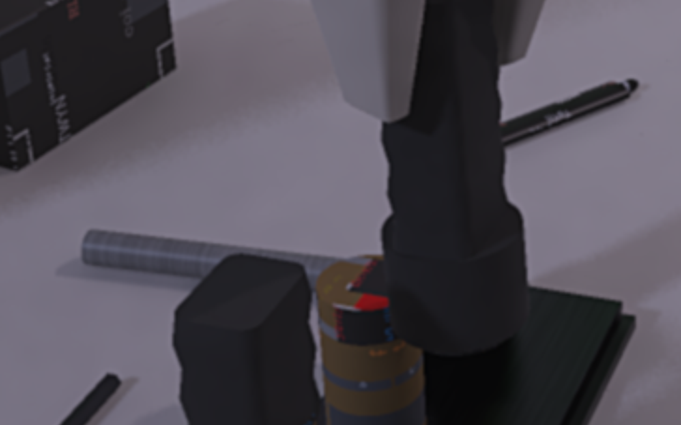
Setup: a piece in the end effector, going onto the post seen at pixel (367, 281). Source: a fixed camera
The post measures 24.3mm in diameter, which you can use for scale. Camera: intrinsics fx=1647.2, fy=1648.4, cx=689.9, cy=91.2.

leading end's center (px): [460, 314]
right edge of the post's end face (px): [418, 278]
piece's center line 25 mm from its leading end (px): [451, 220]
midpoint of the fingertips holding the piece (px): [438, 82]
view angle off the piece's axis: 57.5°
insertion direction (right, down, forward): [-0.03, 0.90, 0.44]
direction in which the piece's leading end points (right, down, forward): [0.02, 0.90, 0.43]
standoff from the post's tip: 1.7 mm
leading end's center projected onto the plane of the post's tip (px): [460, 320]
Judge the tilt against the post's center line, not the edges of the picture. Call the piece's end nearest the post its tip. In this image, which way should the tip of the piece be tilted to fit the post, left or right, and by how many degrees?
Left, 2.7 degrees
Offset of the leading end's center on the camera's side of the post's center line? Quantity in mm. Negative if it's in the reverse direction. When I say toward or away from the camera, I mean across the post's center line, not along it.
19.1
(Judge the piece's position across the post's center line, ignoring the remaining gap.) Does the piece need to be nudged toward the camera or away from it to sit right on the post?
Away from it
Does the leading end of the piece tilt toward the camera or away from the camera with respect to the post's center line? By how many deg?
toward, 1.5°
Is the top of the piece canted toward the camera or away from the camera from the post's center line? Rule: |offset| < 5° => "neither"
neither
